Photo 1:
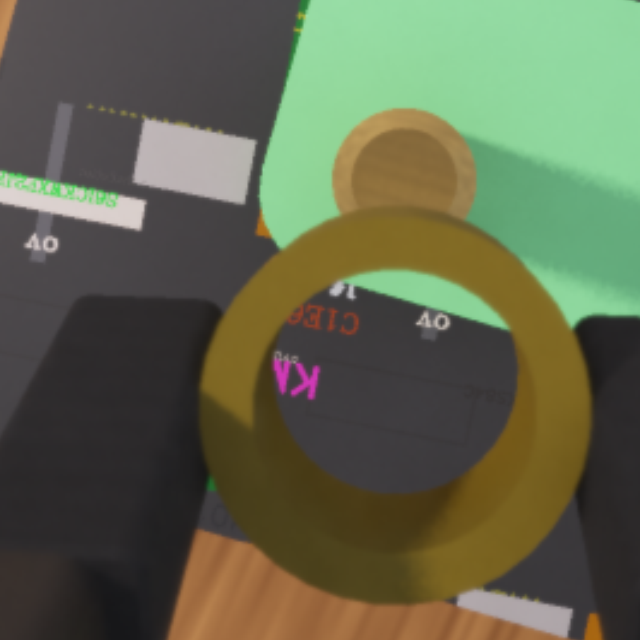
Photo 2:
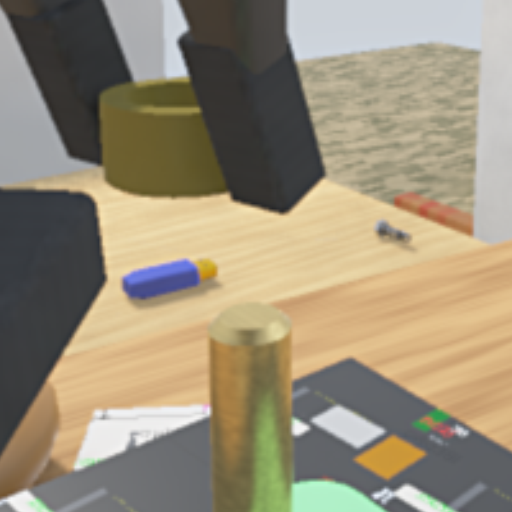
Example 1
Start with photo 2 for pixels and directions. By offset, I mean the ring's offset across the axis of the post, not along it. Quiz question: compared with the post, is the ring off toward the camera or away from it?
Toward it

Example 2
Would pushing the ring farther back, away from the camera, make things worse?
No

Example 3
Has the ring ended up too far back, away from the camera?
No

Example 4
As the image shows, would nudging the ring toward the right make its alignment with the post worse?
No
